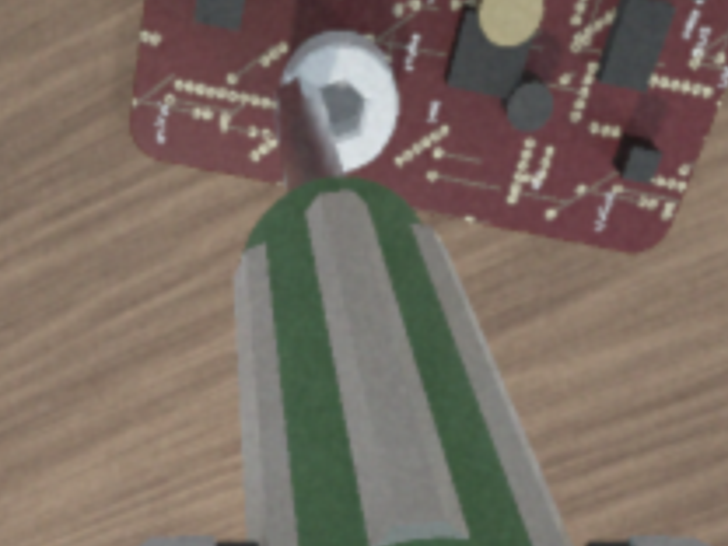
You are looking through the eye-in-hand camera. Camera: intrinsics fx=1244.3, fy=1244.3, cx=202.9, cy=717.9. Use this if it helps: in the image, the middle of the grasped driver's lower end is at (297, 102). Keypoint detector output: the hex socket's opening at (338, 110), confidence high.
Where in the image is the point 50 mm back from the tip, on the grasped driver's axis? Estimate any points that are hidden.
(327, 239)
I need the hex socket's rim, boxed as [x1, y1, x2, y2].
[311, 80, 364, 139]
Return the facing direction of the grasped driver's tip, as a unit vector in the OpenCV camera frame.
[0.00, -0.64, 0.77]
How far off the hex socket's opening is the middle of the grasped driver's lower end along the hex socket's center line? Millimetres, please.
Can't tell exactly when looking along the axis: about 0 to 7 mm. A look from the side would help.
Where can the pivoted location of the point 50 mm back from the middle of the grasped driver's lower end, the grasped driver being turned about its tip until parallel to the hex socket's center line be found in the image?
(298, 228)
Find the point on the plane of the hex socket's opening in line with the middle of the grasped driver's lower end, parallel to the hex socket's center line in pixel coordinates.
(297, 98)
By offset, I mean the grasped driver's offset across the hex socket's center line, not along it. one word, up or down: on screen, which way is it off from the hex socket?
up
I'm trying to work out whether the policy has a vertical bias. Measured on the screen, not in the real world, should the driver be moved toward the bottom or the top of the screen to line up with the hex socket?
Bottom
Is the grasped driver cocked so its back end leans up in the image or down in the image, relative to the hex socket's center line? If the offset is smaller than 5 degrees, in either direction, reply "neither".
neither
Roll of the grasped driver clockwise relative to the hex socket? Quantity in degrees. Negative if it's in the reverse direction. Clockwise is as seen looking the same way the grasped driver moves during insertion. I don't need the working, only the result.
-9.7
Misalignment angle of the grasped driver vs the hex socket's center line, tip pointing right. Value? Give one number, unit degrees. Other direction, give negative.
-3.3
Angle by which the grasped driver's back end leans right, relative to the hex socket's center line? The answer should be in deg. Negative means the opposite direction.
+3.3
